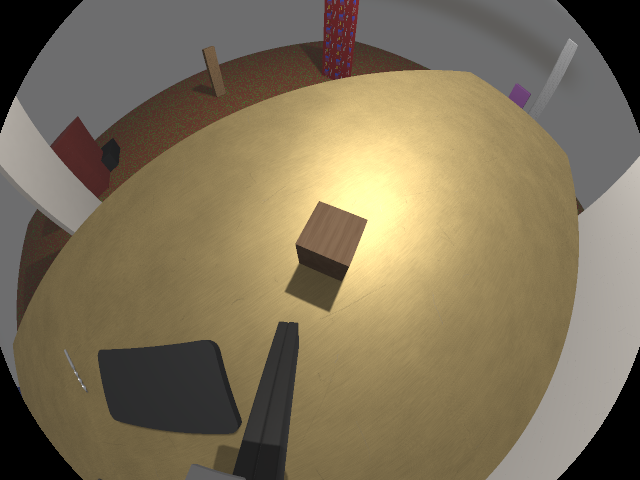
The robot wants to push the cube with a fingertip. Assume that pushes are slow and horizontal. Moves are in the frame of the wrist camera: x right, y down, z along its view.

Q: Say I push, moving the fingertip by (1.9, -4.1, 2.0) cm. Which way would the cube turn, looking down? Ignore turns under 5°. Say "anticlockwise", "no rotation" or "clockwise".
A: no rotation

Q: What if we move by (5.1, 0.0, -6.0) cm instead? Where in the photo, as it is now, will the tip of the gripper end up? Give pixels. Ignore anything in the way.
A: (408, 393)
